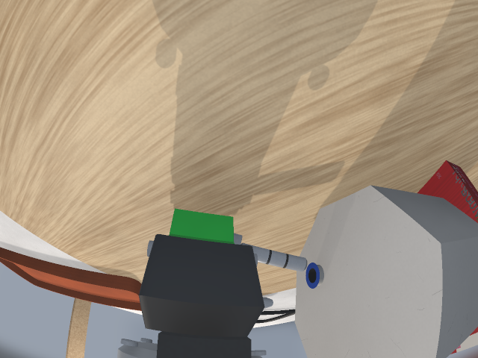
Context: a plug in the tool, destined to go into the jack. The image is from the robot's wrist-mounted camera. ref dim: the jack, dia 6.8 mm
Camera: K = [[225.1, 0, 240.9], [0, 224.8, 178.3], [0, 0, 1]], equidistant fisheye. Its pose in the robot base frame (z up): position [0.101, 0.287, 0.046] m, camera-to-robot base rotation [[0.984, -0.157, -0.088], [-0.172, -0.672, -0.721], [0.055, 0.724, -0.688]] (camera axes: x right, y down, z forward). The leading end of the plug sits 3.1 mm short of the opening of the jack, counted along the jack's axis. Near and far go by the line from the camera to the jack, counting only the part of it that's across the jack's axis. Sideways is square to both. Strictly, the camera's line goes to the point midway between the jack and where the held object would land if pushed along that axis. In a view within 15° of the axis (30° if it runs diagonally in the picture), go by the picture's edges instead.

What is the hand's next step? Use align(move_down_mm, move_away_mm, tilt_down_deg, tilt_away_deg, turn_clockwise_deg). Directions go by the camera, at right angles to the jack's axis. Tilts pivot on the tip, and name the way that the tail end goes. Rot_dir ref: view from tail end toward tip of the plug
align(4.8, -0.8, 13, -9, 0)
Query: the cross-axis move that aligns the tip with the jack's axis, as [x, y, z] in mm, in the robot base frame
[-0.4, -0.9, 4.8]
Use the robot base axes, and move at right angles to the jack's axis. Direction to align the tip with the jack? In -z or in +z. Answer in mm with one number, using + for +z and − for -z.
4.8
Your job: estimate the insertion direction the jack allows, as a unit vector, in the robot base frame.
[0.91, -0.40, 0.00]
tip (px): (305, 265)
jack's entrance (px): (312, 275)
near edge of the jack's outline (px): (316, 275)
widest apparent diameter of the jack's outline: 15 px
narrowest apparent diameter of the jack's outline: 8 px
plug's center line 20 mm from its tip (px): (261, 255)
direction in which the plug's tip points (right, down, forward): [0.96, 0.27, -0.02]
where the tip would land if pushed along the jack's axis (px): (311, 264)
